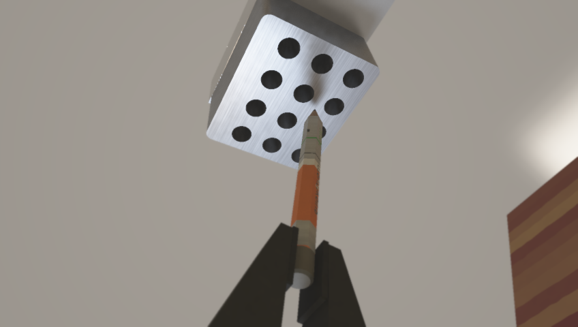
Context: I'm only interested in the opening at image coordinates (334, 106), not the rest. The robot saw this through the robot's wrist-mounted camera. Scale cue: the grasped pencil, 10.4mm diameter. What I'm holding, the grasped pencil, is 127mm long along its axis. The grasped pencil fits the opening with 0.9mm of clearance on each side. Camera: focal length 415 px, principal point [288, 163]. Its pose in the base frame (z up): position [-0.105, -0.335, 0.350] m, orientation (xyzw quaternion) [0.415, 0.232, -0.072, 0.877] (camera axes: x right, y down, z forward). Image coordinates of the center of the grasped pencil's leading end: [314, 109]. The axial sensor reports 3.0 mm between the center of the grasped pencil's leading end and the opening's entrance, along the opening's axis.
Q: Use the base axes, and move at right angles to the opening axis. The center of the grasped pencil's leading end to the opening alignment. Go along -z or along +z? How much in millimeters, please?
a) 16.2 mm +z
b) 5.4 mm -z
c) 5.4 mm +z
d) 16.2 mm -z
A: b

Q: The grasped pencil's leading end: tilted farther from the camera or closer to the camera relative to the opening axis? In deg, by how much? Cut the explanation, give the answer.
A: farther, 8 deg

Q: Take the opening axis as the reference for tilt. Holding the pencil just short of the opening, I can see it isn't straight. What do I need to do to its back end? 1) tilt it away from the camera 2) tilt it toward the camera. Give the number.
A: 1

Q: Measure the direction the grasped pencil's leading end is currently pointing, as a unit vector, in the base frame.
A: [0.19, -0.98, 0.01]

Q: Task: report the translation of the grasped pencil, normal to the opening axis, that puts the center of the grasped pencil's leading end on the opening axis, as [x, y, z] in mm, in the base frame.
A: [10.8, -0.1, -5.4]

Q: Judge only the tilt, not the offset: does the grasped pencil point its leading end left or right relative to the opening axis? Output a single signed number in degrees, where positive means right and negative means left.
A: 8

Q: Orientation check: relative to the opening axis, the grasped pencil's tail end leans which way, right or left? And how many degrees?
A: left, 8 deg

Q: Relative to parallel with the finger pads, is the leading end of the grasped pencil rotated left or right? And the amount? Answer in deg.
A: 0 deg

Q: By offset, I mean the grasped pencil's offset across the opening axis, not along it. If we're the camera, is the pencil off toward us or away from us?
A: toward us

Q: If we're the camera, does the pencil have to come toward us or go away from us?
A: away from us

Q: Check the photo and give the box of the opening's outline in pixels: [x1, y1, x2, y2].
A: [324, 97, 344, 115]

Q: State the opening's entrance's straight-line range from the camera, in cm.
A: 25.2 cm

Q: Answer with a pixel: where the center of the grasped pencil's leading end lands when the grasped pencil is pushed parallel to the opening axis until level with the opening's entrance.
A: [314, 107]

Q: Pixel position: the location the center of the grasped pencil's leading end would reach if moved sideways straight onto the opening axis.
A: [334, 109]

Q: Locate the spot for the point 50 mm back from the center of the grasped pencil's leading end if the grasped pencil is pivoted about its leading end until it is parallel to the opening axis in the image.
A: [326, 164]

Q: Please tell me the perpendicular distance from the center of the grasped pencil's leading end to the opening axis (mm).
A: 12.1 mm
